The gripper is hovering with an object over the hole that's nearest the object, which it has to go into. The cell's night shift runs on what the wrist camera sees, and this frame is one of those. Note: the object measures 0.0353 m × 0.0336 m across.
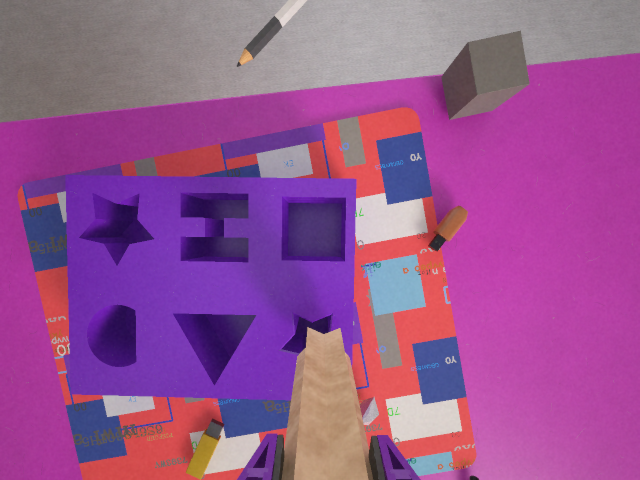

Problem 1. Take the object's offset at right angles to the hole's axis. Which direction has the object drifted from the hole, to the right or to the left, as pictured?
It has drifted to the right.
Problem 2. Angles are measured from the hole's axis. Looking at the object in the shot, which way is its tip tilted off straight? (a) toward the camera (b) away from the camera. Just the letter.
a
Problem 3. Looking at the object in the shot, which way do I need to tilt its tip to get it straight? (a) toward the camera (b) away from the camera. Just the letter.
b
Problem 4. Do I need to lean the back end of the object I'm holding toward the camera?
Yes.
